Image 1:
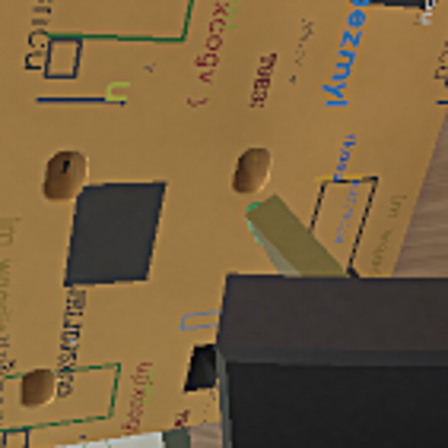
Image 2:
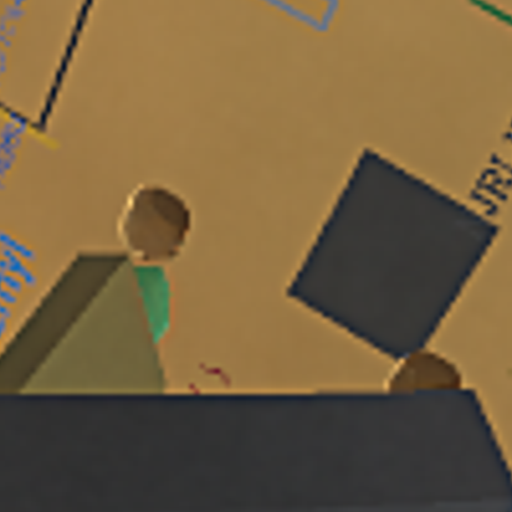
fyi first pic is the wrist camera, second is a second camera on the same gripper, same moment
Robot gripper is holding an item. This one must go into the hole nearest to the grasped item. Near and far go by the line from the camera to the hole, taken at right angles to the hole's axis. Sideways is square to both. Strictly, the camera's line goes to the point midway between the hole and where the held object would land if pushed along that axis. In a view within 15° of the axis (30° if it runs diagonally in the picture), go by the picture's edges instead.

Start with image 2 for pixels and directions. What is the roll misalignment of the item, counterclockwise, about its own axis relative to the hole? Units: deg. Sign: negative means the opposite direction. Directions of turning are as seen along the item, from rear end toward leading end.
37
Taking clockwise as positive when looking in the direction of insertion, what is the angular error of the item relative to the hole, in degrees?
-37°
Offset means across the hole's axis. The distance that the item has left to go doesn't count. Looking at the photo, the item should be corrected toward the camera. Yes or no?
No
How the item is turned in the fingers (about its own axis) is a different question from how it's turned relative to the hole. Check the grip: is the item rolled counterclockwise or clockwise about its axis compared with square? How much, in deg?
Counterclockwise, 22 degrees
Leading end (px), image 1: (255, 211)
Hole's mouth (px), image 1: (253, 171)
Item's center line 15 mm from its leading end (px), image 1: (301, 262)
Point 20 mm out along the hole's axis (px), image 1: (313, 233)
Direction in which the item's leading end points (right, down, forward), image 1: [-0.48, -0.37, 0.80]
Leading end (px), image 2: (156, 282)
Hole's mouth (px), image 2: (154, 224)
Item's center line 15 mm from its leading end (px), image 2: (88, 365)
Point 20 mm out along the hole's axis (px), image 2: (65, 320)
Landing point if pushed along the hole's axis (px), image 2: (196, 235)
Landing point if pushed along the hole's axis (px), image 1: (227, 181)
